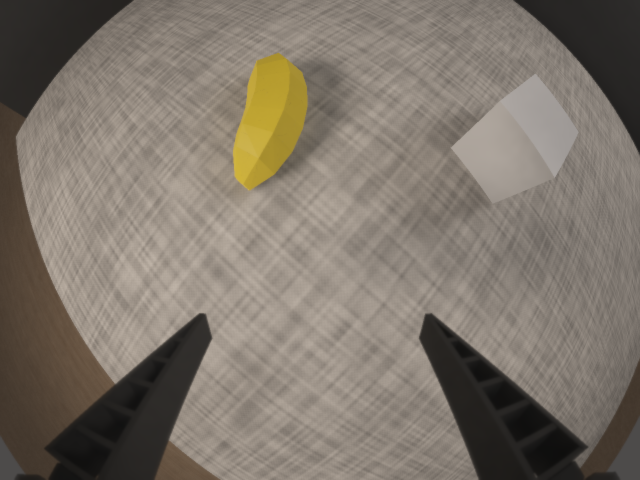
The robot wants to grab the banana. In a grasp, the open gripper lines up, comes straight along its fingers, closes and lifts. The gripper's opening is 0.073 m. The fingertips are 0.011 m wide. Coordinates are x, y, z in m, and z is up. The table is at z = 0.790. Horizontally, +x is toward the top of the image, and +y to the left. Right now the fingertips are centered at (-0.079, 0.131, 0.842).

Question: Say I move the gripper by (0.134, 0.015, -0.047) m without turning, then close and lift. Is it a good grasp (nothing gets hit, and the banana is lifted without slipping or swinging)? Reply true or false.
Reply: true

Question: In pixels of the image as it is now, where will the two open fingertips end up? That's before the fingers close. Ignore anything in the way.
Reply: (238, 89) and (350, 86)

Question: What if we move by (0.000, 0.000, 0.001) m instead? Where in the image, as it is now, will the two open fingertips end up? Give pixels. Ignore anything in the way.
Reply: (208, 326) and (422, 326)

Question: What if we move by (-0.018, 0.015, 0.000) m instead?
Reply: (177, 367) and (379, 377)

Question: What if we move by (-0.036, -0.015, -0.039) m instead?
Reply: (273, 379) and (414, 374)

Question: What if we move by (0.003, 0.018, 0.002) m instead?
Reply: (162, 314) and (372, 324)

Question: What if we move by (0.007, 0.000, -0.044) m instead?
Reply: (243, 295) and (387, 295)

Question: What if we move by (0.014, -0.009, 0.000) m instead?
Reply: (232, 286) and (445, 284)
